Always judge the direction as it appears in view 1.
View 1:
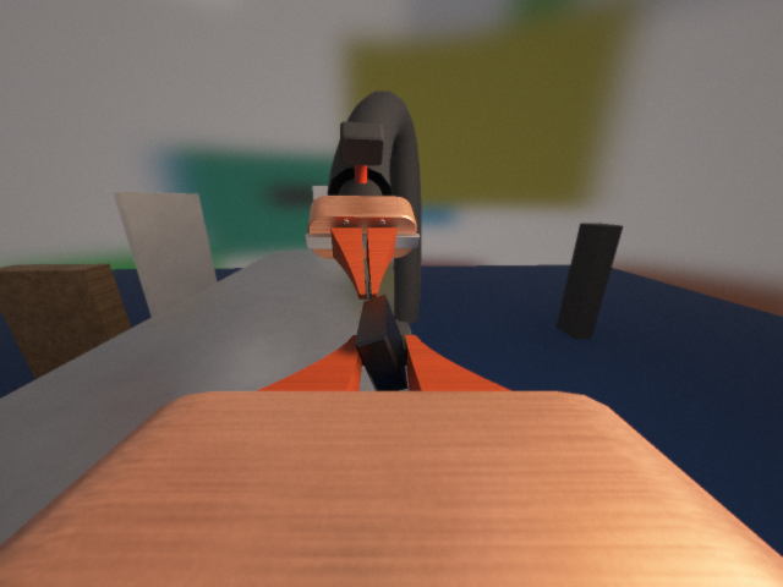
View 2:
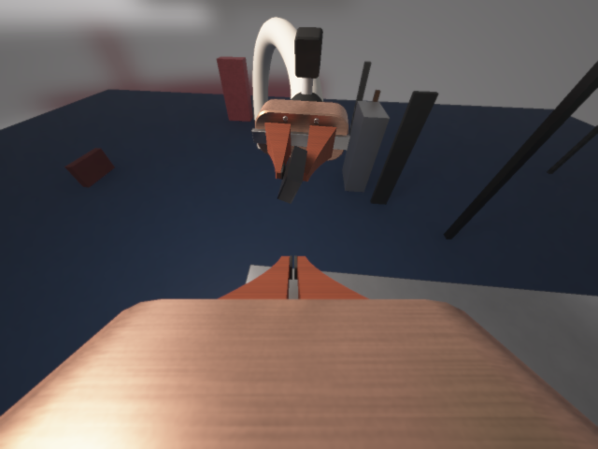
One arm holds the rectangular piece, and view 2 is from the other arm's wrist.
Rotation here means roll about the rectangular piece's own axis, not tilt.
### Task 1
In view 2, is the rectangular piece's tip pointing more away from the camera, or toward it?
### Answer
toward

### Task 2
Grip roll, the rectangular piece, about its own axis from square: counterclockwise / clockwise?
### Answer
counterclockwise

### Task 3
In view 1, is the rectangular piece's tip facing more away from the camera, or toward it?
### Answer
away
